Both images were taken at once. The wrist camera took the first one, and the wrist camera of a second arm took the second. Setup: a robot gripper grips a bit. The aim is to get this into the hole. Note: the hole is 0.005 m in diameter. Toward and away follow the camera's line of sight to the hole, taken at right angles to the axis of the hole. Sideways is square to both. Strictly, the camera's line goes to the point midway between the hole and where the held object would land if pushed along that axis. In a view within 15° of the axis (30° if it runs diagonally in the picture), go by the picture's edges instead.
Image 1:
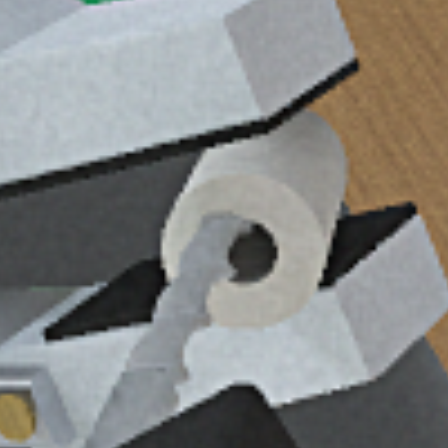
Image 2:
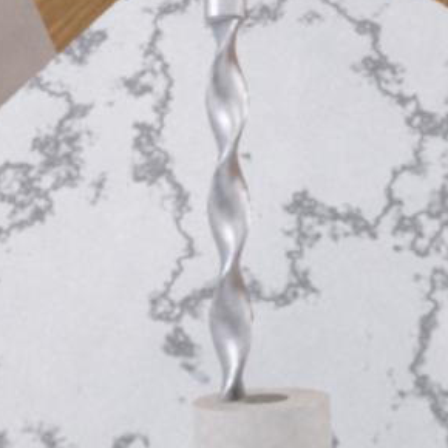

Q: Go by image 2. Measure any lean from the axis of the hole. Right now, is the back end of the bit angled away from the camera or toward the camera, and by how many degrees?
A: Toward the camera, 2 degrees

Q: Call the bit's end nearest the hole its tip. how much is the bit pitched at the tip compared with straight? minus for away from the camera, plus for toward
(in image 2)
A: -2°

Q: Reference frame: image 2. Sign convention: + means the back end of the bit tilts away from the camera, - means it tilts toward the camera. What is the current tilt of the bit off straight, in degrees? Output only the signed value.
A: -2

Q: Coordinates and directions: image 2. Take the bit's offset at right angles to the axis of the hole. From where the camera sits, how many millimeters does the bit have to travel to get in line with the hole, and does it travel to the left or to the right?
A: 2.5 mm, to the right

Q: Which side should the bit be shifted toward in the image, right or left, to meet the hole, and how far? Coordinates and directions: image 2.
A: Right, 2.5 mm

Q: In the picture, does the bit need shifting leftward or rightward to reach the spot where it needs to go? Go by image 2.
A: It needs shifting rightward.
